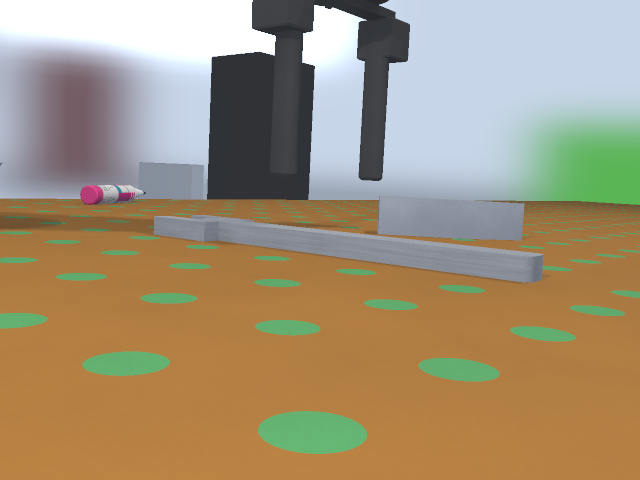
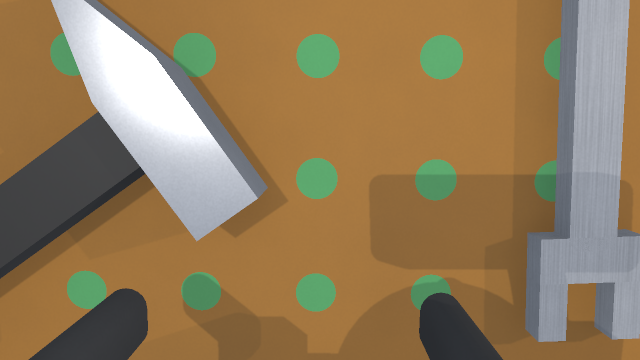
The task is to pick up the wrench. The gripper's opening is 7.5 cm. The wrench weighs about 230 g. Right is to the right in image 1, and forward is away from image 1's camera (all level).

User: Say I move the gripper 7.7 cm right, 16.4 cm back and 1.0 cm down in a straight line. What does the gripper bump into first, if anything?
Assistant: Nothing
